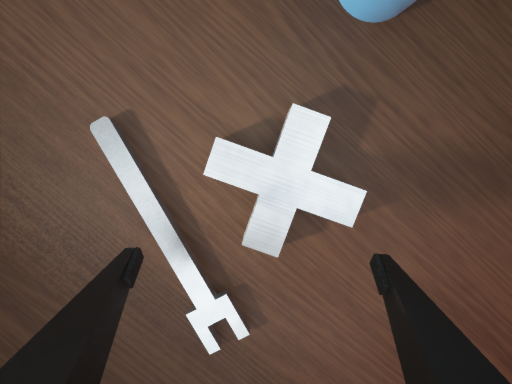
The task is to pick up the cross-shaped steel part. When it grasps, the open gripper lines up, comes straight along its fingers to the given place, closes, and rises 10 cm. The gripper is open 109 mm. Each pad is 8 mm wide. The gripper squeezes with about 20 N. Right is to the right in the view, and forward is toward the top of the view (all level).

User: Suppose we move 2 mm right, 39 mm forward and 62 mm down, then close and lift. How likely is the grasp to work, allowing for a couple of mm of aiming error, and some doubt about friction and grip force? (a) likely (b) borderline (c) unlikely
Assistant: c
